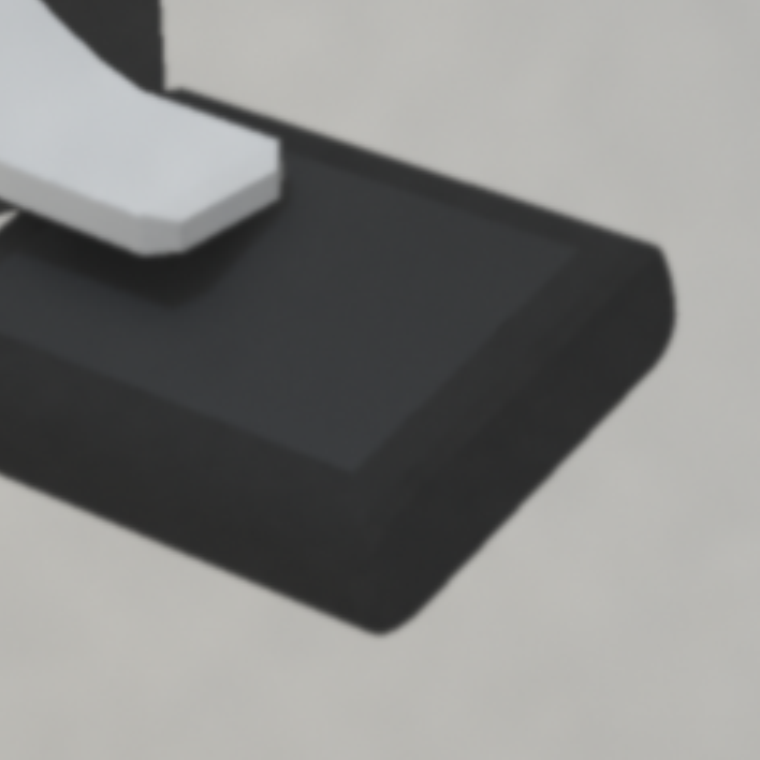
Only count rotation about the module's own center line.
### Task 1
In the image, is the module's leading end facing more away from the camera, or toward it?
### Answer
toward
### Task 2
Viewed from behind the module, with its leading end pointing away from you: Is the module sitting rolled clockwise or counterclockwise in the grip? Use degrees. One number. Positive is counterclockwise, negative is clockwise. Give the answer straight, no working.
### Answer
-13
